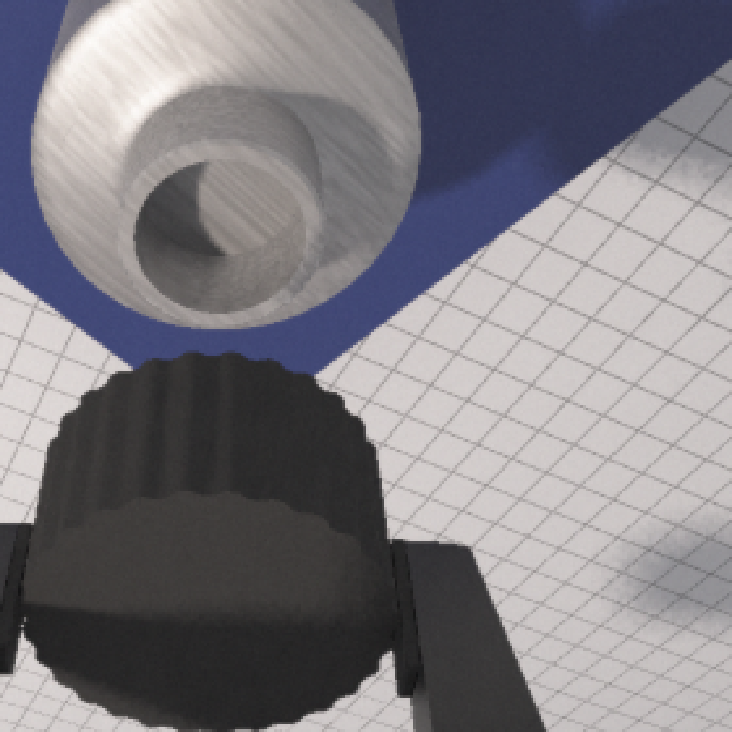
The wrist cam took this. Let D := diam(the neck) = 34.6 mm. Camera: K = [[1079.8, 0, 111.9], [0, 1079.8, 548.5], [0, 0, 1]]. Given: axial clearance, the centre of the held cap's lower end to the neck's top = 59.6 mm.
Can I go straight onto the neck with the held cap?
Yes. It's lined up and straight, so guide it straight on.

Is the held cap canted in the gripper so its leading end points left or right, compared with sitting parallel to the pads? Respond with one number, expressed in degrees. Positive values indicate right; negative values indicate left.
-1

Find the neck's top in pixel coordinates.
(219,241)

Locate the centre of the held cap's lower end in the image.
(209,487)

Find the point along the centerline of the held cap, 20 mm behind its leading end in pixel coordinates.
(206,607)

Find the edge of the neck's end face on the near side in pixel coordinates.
(223,144)

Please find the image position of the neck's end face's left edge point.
(119,239)

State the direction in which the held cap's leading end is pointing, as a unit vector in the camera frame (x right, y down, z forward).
[0.08, -0.72, 0.69]

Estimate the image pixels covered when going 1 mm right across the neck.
6.1

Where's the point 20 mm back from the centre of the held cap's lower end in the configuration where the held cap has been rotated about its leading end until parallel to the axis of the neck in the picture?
(204,607)

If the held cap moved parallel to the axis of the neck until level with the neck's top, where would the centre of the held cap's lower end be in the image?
(218,239)

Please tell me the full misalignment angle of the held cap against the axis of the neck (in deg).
0°
